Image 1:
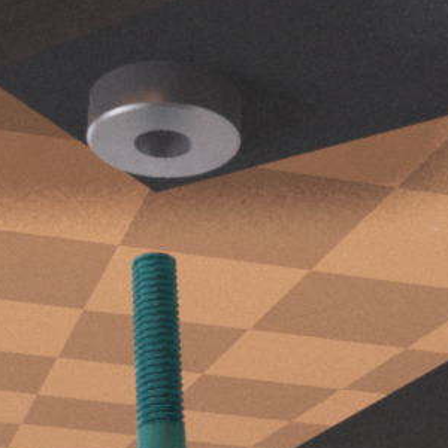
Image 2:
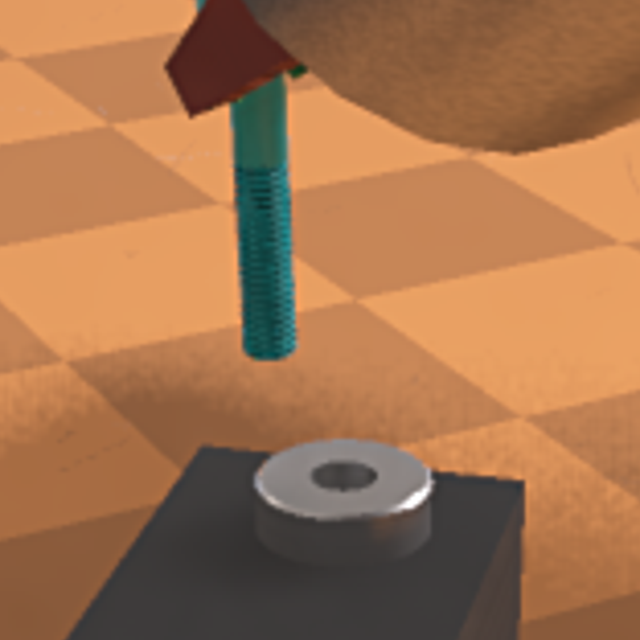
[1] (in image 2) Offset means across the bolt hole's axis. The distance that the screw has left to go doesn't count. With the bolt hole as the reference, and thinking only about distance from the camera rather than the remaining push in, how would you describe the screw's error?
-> Further from the camera than the target

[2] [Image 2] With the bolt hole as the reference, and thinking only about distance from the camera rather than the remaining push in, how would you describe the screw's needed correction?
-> Closer to the camera

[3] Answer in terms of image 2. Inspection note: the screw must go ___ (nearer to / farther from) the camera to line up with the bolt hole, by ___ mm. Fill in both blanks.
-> Nearer to, 10.2 mm

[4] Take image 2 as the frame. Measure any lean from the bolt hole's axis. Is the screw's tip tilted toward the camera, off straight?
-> No.

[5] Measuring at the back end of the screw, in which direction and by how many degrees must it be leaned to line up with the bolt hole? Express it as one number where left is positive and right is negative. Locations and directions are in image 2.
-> -2°

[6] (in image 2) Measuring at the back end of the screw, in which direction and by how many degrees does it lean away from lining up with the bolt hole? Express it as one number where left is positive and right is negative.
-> +2°

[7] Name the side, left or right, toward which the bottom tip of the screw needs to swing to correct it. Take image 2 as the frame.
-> left

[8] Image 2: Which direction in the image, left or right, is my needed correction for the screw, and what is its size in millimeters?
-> Right, 7.7 mm

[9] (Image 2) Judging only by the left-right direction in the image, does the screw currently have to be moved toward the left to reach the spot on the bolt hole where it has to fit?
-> No
